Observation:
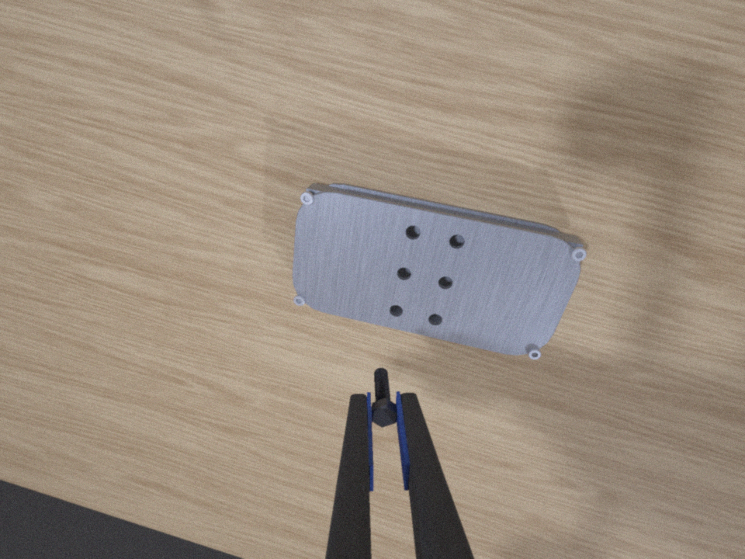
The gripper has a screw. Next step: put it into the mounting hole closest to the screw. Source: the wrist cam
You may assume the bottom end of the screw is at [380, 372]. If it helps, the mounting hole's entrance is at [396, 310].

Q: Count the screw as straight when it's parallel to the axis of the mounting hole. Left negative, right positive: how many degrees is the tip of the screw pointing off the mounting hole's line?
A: -11°
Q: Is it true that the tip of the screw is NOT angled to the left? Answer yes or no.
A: no
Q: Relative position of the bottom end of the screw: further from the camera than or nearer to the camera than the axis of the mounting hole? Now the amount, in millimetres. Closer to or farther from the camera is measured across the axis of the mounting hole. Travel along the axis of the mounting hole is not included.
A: 4 mm nearer
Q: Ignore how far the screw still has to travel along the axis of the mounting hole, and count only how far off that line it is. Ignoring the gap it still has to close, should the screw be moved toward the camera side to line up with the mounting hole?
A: No
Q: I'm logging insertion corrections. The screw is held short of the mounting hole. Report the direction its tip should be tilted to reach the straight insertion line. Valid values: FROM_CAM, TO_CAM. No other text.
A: TO_CAM
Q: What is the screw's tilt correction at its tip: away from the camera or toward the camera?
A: The tip needs 5° toward the camera.
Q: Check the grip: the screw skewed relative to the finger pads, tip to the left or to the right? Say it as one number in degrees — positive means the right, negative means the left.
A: 0
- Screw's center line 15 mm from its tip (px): [382, 397]
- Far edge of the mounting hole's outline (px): [394, 316]
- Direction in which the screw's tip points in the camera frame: [-0.03, -0.41, 0.91]
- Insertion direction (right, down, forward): [0.17, -0.45, 0.88]
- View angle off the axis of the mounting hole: 32°
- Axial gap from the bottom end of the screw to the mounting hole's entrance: 55 mm
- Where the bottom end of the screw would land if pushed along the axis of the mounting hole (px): [396, 305]
